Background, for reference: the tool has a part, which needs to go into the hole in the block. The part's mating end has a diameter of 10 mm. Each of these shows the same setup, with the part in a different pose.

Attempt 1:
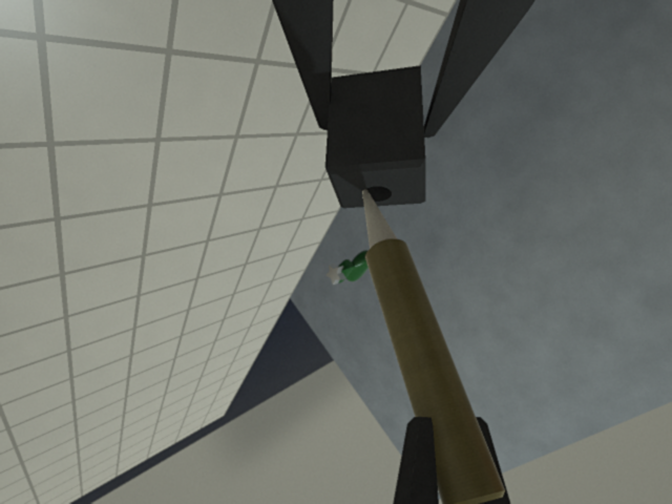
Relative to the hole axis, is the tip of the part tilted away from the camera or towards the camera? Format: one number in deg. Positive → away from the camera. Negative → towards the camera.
12.1
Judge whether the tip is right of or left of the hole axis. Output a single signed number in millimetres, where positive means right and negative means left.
-4
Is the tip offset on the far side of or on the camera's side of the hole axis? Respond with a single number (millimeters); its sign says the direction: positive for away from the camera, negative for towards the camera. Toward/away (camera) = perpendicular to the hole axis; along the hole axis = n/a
-2

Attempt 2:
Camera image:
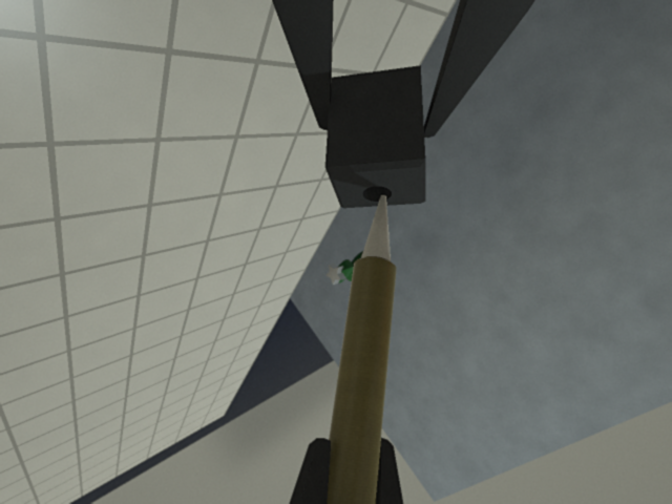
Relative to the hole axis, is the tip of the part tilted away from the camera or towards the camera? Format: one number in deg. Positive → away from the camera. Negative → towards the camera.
3.8
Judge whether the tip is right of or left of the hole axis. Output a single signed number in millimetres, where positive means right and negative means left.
2
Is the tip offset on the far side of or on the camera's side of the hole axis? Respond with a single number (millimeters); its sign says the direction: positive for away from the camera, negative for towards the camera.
-2

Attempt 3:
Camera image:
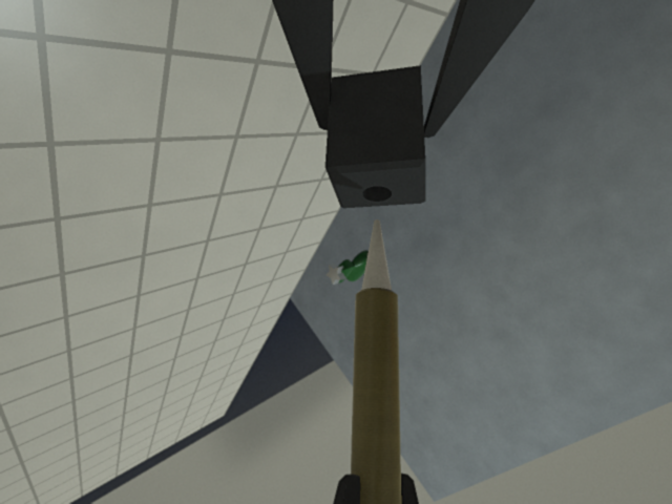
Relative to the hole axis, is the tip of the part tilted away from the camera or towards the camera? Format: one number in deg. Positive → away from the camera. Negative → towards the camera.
0.0
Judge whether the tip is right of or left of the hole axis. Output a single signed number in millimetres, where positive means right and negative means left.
0
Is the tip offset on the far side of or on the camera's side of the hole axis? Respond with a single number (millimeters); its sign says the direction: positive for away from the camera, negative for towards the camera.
0

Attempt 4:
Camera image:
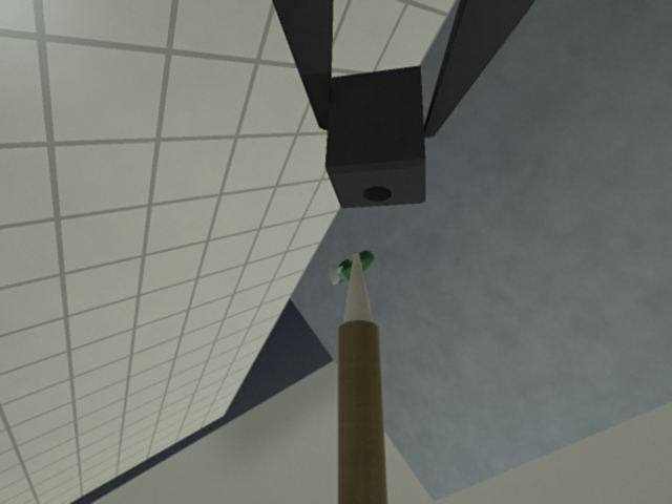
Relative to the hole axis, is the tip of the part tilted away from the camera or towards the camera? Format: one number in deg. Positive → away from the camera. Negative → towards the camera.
3.8
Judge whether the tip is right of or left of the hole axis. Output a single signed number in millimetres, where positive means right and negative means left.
-7
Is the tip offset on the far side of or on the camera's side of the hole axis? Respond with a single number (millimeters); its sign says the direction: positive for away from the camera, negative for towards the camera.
8

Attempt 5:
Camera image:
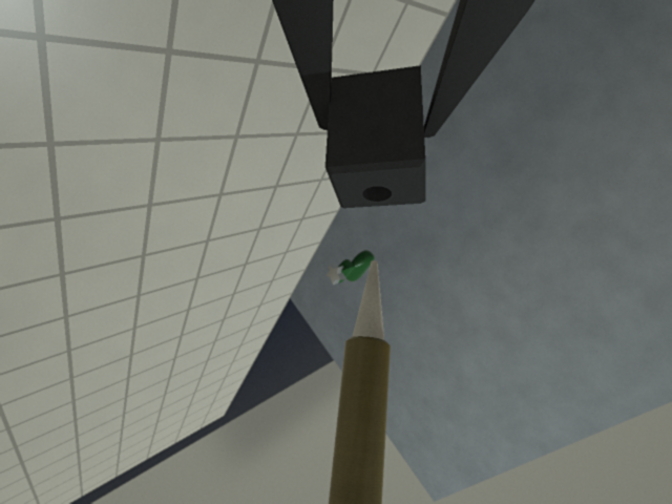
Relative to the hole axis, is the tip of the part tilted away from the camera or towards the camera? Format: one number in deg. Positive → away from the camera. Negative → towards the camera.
2.7
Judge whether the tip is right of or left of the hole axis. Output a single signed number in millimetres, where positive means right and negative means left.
-1
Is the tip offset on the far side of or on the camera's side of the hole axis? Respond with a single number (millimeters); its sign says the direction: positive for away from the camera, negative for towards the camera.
-2

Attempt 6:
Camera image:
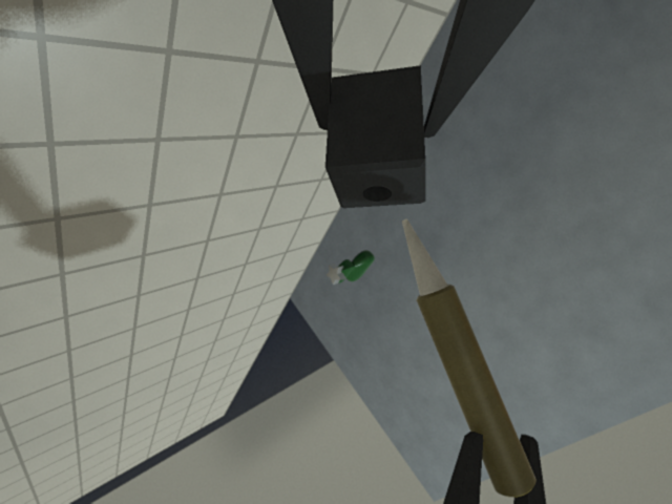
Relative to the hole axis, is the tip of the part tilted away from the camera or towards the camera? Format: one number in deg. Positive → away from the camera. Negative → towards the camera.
-21.4
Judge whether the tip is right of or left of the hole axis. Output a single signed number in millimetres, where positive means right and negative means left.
9

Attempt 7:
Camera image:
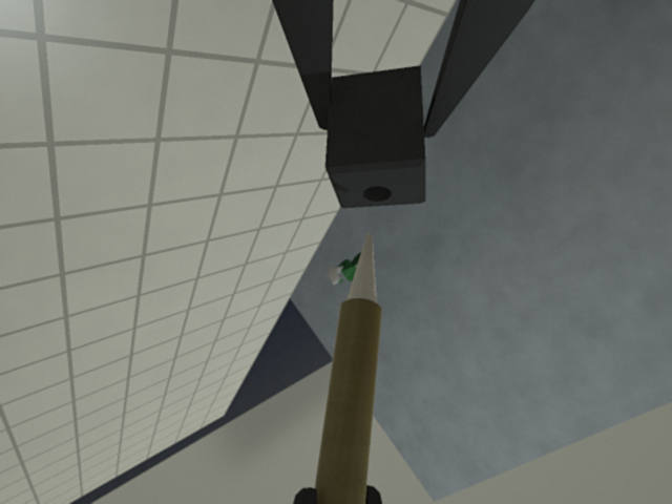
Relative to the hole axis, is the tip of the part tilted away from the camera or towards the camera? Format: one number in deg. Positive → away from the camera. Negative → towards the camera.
4.3
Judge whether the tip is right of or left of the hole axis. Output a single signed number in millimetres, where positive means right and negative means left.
-3
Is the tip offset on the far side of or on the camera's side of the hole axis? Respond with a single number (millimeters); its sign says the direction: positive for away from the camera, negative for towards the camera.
3

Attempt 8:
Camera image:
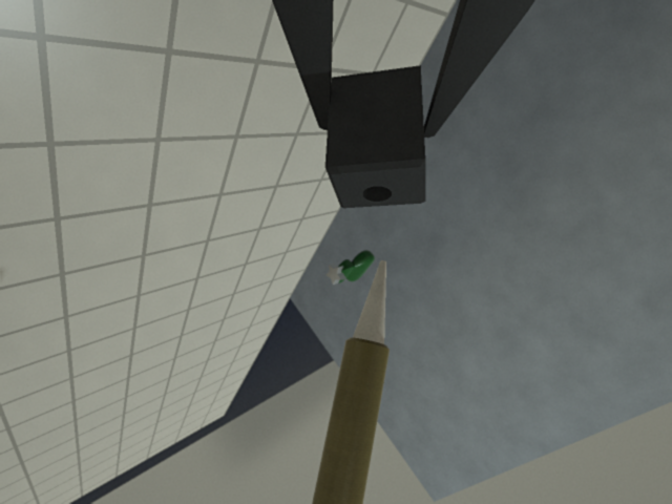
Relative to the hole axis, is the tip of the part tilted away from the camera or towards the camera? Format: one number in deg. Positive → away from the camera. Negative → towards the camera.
-4.5
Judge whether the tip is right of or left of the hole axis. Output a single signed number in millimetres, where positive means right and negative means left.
2
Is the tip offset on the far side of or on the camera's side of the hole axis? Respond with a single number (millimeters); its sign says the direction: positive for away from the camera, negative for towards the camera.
-3
